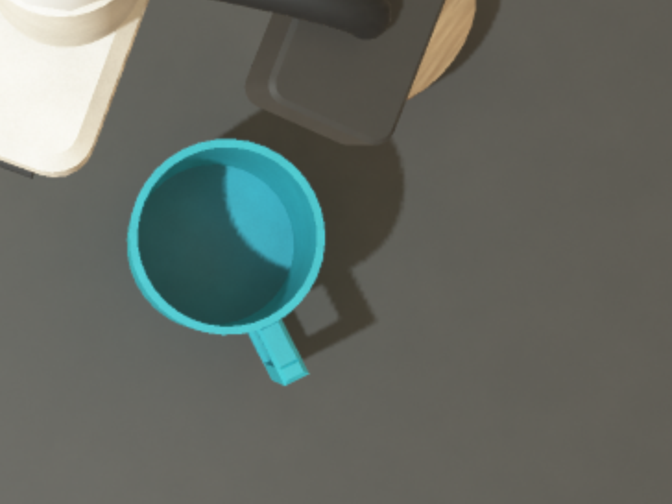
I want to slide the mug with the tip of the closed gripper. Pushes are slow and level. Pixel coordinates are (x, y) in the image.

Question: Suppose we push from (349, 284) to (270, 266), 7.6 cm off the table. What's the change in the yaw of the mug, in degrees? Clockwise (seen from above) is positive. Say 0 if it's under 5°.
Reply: 0
